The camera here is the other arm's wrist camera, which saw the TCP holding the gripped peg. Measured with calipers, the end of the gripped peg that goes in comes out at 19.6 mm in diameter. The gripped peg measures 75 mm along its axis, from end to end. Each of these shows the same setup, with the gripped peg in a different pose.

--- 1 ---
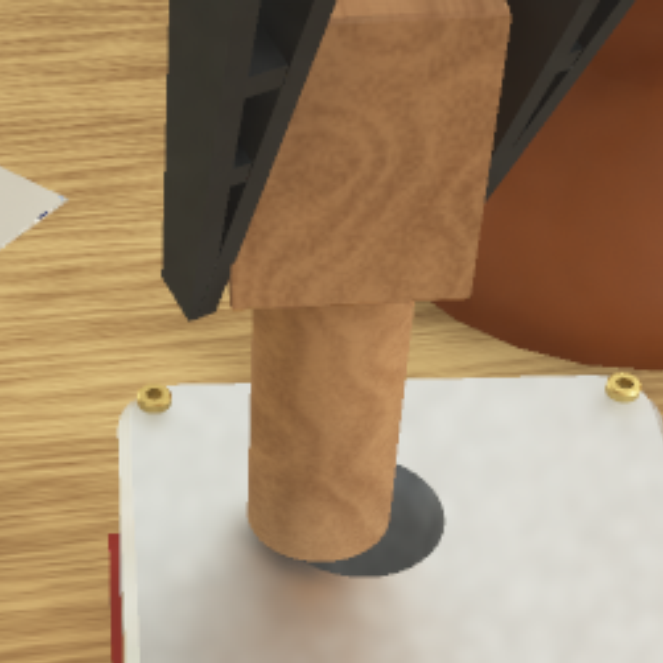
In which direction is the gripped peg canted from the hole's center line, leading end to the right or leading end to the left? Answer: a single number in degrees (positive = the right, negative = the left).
2.3
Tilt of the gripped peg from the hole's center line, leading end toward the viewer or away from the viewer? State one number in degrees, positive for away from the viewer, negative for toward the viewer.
-2.7
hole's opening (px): (357, 514)
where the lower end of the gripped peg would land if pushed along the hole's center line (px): (317, 516)
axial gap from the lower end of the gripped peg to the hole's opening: 0.8 mm

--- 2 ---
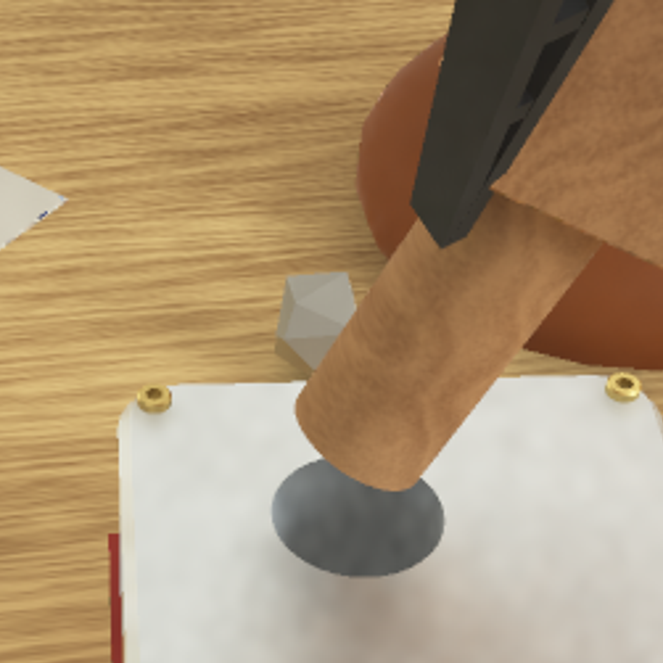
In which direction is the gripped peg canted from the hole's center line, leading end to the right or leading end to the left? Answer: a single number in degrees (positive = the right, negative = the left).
-24.9
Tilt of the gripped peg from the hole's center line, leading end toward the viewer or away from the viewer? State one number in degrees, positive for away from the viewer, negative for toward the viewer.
-9.9
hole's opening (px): (357, 514)
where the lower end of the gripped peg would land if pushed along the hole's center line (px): (348, 504)
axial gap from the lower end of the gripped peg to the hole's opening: 12.2 mm

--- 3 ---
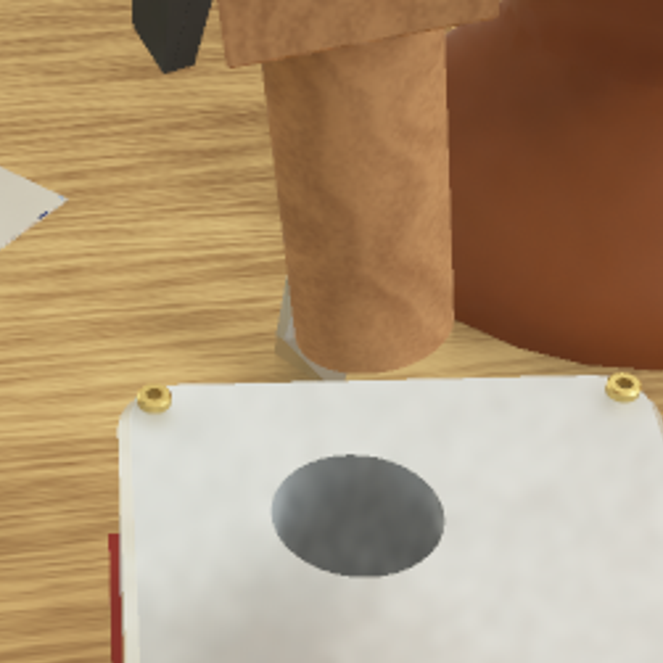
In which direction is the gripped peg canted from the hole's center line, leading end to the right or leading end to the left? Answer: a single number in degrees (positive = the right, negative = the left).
10.5
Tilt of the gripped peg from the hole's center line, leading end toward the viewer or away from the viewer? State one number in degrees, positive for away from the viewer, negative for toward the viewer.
-1.2
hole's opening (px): (357, 514)
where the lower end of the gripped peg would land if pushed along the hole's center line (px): (348, 502)
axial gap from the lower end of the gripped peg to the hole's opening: 30.4 mm

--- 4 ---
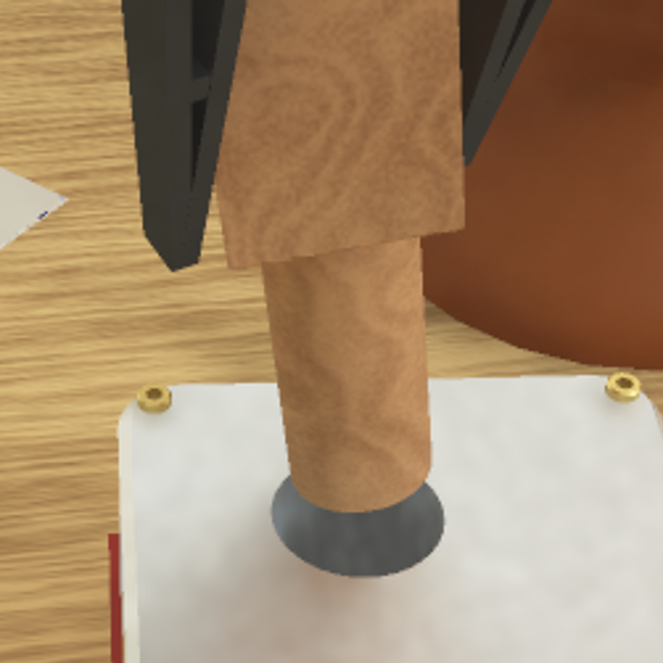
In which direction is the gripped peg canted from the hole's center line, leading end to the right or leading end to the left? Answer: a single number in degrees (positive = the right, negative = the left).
10.8
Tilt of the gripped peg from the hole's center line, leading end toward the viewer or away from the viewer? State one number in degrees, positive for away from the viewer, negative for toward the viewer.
-1.5
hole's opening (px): (357, 514)
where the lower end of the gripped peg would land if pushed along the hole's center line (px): (357, 484)
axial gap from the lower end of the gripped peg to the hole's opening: 3.8 mm
